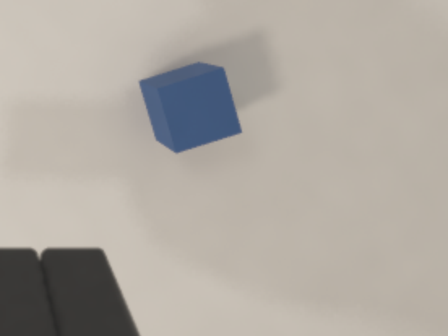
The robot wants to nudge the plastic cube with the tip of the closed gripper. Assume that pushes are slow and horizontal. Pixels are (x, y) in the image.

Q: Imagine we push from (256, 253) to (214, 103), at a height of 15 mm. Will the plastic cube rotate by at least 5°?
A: Yes
